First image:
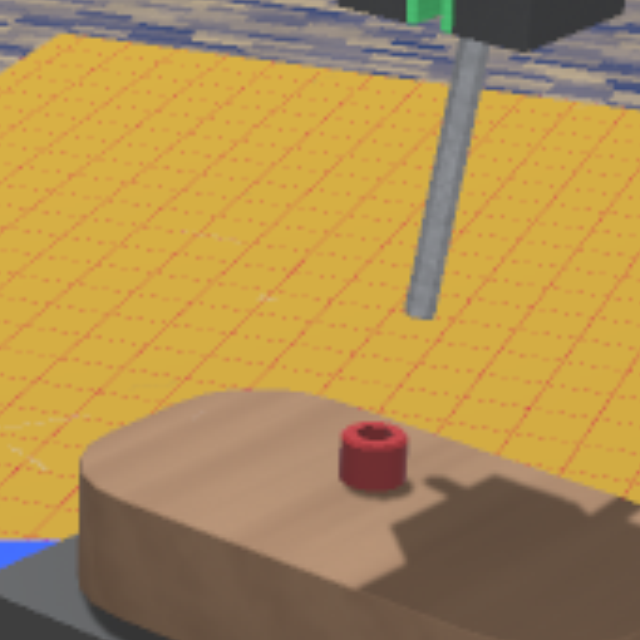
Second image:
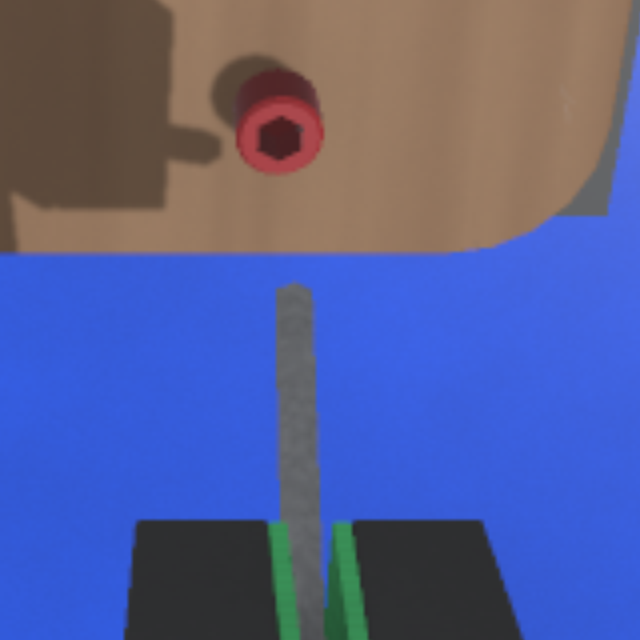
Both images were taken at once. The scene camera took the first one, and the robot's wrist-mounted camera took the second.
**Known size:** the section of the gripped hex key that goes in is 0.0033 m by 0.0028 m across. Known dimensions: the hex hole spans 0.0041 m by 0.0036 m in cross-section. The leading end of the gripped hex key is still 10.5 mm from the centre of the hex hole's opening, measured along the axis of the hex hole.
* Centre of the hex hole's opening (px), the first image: (374, 433)
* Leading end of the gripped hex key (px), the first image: (418, 316)
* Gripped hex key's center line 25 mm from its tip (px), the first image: (466, 82)
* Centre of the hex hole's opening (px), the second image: (279, 138)
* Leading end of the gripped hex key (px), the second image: (293, 295)
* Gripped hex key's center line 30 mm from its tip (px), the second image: (302, 595)
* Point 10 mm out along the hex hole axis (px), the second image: (288, 204)
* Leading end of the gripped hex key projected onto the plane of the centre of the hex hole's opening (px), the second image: (284, 224)
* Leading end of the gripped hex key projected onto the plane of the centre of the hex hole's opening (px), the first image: (413, 409)
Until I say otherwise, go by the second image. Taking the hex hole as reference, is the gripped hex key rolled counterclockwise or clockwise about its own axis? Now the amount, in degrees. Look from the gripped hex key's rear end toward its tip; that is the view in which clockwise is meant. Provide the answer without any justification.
0°
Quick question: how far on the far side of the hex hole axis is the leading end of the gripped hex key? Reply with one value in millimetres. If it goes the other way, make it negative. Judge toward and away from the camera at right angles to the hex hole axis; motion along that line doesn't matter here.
7.9
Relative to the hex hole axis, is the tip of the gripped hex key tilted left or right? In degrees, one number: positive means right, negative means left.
4
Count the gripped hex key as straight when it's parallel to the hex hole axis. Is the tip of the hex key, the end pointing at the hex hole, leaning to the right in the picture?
Yes
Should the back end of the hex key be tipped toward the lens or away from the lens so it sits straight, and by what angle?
Toward the lens, 11°
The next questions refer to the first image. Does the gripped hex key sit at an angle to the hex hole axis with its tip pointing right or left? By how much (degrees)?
Left, 8°
